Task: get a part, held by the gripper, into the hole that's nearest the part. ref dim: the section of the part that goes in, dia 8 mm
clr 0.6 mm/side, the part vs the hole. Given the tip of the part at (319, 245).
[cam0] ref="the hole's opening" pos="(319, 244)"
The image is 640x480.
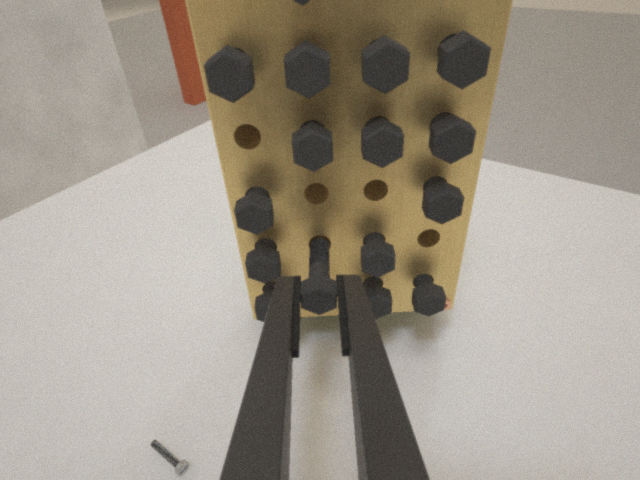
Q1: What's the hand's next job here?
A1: It's lined up and straight, so push it straight in.

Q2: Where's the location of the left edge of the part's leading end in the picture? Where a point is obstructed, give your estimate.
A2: (309, 245)

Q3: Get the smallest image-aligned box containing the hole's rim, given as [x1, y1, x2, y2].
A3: [308, 235, 331, 253]

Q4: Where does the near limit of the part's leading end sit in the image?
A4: (319, 238)

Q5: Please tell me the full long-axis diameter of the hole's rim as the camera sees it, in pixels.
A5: 23 px

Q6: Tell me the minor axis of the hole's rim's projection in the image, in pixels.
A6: 18 px

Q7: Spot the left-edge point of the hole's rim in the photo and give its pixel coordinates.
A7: (308, 244)

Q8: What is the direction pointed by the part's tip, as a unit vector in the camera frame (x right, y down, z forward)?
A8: [0.00, -0.60, 0.80]

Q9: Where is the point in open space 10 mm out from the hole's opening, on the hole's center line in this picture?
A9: (320, 260)

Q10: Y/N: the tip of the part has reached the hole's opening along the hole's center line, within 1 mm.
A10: Yes

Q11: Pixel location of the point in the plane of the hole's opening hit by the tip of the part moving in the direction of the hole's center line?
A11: (319, 245)

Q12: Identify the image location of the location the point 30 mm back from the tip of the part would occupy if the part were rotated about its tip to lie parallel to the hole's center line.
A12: (321, 299)

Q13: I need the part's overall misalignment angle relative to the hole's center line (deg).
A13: 2°
